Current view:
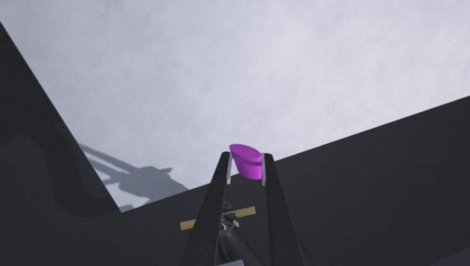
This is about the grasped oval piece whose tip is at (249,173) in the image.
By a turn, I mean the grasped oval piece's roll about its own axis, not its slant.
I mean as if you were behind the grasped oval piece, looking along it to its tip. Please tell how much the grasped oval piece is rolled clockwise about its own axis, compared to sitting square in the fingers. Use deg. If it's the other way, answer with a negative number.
16
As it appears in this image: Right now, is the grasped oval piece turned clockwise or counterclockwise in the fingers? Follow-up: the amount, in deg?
Clockwise, 16 deg
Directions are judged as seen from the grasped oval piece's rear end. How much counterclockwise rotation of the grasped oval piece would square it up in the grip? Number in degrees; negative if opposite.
16
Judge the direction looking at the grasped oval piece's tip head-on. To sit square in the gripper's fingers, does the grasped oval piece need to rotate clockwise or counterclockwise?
Clockwise
